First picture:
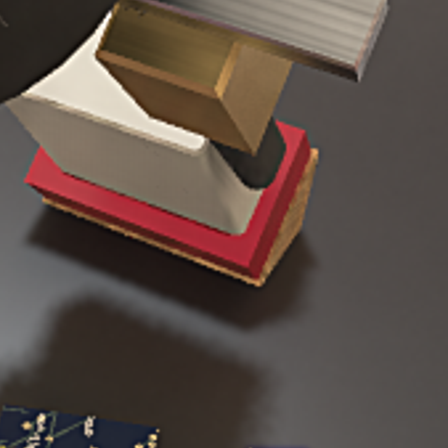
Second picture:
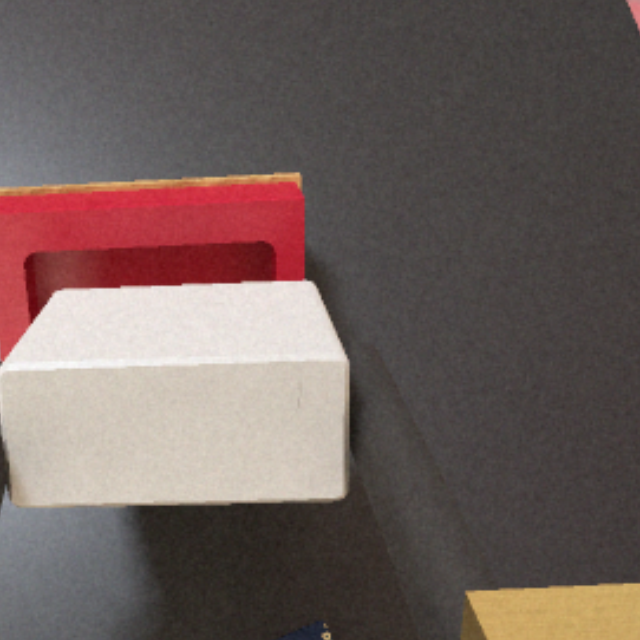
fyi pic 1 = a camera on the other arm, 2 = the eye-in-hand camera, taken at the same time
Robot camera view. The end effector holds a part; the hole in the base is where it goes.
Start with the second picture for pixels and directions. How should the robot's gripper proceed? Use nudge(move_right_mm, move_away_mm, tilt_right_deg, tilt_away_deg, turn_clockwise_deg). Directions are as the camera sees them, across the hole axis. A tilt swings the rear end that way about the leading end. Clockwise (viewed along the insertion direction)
nudge(-8.0, -2.5, 2, 4, 0)
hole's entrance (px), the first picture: [160, 162]
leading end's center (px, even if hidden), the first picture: [166, 161]
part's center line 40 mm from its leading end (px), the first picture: [130, 101]
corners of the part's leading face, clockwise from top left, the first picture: [96, 94], [275, 155], [240, 234], [61, 168]
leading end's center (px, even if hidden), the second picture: [185, 342]
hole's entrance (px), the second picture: [151, 303]
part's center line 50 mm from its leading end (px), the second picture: [175, 417]
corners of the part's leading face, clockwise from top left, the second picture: [56, 293], [312, 283], [312, 389], [65, 397]
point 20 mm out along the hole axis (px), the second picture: [148, 330]
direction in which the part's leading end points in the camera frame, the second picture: [0.06, -0.32, 0.95]
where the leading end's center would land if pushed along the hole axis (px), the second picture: [185, 314]
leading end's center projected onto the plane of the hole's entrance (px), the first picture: [180, 180]
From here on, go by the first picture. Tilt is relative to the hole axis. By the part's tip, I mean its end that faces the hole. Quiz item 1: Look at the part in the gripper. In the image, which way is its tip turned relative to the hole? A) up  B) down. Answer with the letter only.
B
